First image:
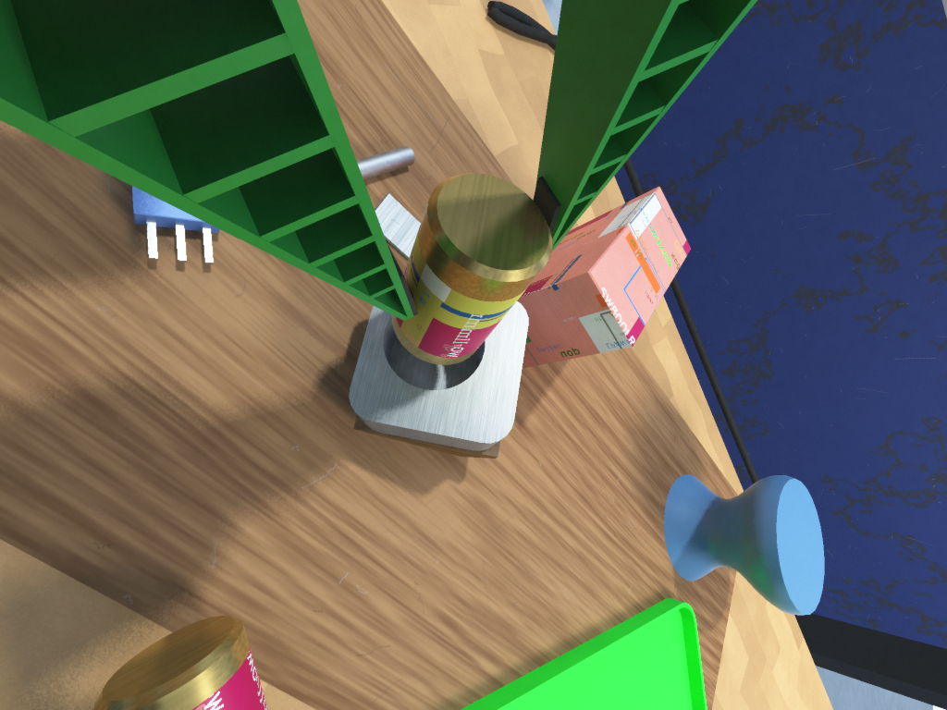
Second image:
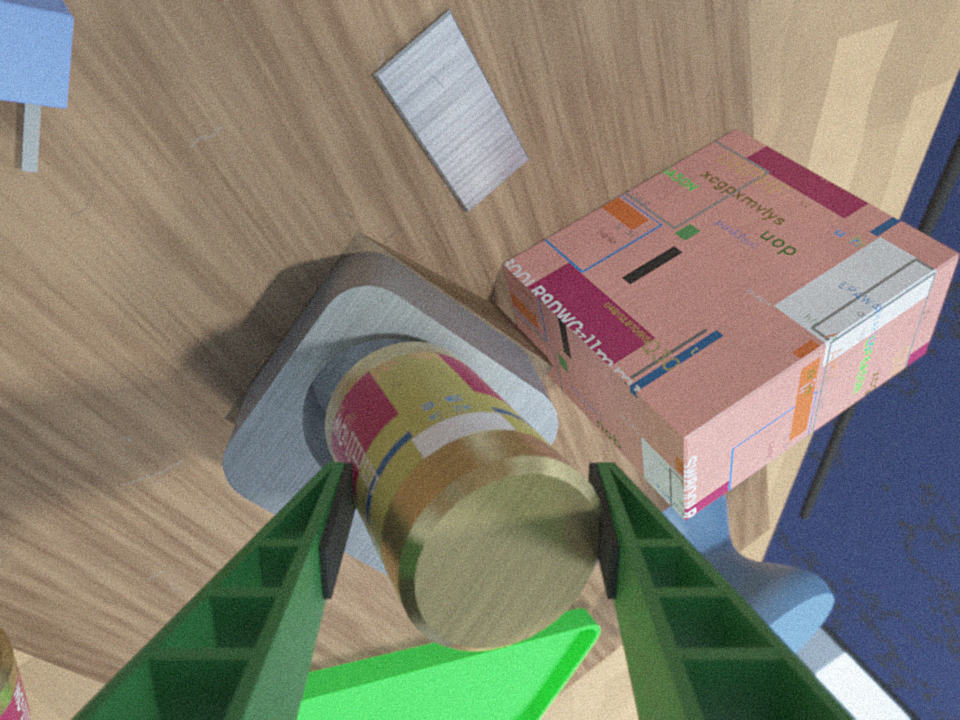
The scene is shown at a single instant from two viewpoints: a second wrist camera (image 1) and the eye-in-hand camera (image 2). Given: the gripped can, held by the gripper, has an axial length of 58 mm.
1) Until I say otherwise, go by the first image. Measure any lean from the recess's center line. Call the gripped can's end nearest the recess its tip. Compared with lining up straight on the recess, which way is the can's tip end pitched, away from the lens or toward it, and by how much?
Toward the lens, 7.5°

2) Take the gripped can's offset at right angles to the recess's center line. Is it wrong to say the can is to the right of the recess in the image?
No

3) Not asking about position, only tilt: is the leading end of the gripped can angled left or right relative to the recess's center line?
Left

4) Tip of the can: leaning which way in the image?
Left

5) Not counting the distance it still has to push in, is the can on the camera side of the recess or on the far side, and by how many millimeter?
On the far side, 5 mm.
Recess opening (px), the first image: (434, 340)
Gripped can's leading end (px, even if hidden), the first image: (437, 323)
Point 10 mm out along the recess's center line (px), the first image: (435, 331)
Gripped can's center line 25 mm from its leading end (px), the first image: (457, 288)
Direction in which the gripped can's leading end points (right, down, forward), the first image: [-0.33, 0.40, 0.86]
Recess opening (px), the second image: (390, 420)
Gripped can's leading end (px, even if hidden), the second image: (403, 415)
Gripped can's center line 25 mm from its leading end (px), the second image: (441, 467)
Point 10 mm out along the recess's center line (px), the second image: (391, 440)
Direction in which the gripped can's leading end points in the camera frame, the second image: [-0.37, -0.34, 0.87]
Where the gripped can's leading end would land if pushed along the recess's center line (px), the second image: (402, 404)
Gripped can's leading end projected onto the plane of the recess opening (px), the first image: (437, 329)
